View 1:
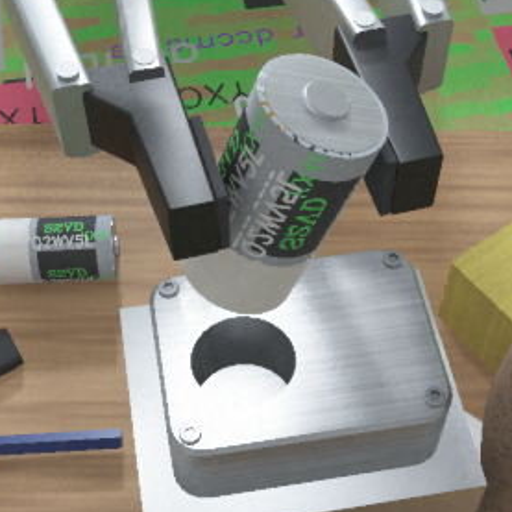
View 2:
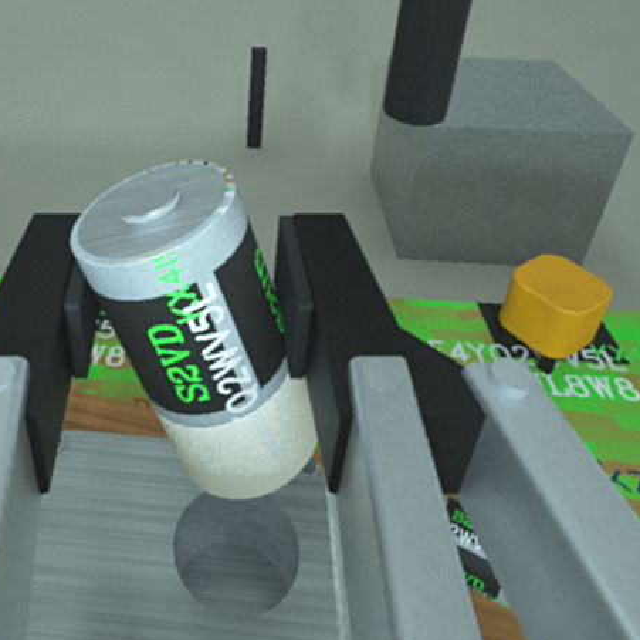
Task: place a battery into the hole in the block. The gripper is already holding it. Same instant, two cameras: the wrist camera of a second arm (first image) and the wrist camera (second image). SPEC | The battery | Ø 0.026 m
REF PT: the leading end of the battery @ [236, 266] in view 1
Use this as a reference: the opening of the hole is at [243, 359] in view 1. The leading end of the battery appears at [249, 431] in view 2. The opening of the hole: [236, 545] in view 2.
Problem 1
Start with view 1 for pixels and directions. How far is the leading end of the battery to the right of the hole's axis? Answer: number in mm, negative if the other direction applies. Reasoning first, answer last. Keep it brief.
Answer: Tip at [236, 266], hole at [243, 359]
Gap along the axis ≈ 37.8 mm
Pushed straight in, it lands at [239, 359]
Its miss has a component of 3.9 px to the left
Scale that way ≈ 4.02 px/mm
Offset = 3.9 / 4.02 = 1.0 mm
Answer: -1.0

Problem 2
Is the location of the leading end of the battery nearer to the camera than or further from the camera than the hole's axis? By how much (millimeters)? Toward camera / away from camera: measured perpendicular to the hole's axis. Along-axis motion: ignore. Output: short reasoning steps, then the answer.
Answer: View 1: tip at [236, 266], hole at [243, 359]
View 2: tip at [249, 431], hole at [236, 545]
Let g be the gap along the axis, d the offset away from view 1's camera, and s the offset to the right in view 1
s ≈ -1.0 mm
In view 1 it looks 20.3 mm out along the axis: 0.53 g + 0.84 d = 20.3
In view 2 it looks 17.6 mm out along the axis: 0.47 g - 0.88 d + 0.09 s = 17.6
Solving: g = 38.0 mm, d = 0.2 mm
Answer: 0.2 mm further

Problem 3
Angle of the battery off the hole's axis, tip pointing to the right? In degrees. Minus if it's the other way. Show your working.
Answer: Tip at [236, 266]
50 mm back along its center line: [325, 103]
If it were straight, that would be at [232, 95]
The difference has a component of 93.5 px to the right
At about 5.56 px/mm, that's 93.5 / 5.56 = 16.8 mm
Its top leans asin(16.8 / 50) = 20° that way, so its tip points to the left
Answer: -20

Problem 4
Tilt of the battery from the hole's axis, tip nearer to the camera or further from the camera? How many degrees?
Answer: 1° nearer

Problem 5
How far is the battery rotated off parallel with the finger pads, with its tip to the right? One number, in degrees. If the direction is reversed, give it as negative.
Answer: -19

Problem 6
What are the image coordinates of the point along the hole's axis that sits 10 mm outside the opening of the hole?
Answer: [242, 337]

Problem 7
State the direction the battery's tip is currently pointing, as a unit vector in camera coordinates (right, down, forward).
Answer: [-0.37, 0.54, 0.76]

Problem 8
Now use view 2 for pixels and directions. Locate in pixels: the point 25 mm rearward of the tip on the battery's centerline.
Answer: [204, 329]

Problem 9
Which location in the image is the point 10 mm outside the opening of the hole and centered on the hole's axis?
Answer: [237, 518]

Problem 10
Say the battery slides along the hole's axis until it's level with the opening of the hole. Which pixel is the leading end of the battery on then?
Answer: [240, 547]
